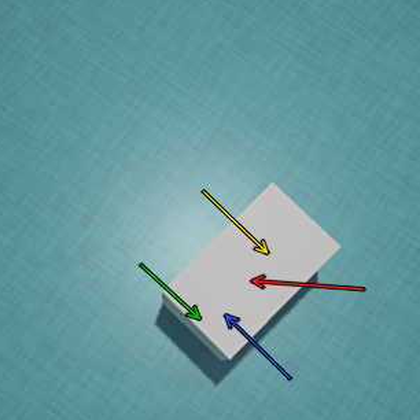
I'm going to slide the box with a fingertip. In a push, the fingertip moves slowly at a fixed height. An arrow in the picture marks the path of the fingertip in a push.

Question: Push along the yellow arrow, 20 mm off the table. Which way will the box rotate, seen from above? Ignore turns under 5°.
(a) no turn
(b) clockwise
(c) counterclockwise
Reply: b
